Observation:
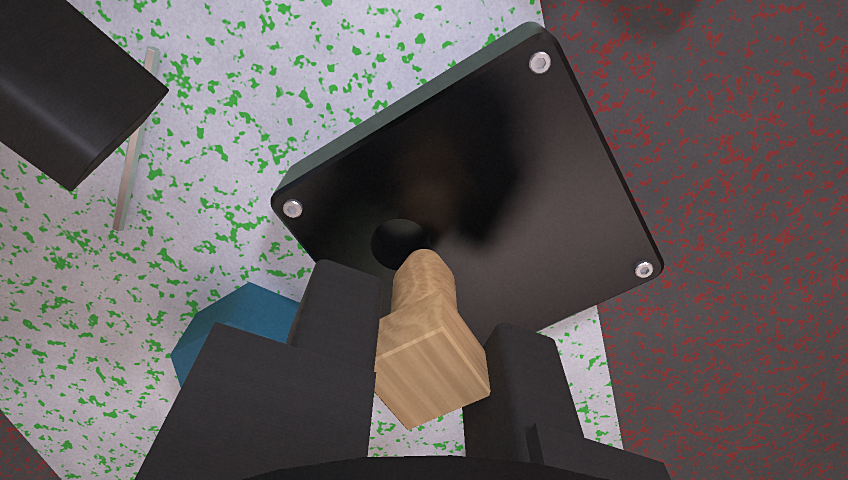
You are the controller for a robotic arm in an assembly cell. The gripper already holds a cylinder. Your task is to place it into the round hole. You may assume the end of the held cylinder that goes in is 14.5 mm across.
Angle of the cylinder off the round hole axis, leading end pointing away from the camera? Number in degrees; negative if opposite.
-1
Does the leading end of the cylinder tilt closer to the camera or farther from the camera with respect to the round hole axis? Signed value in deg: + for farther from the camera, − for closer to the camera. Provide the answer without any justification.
-1
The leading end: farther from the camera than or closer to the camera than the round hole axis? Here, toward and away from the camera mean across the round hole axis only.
farther
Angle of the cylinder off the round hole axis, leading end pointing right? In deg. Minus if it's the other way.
-1
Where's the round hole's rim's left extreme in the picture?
[370, 243]
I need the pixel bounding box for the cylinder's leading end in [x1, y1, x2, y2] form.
[406, 249, 441, 279]
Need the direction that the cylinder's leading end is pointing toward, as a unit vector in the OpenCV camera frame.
[0.00, -0.50, 0.87]
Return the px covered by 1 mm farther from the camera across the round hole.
3.4
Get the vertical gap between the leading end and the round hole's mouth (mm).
7.0
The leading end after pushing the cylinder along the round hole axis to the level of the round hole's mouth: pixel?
[424, 250]
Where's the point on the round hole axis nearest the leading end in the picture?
[398, 259]
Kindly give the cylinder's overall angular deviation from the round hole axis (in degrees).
2
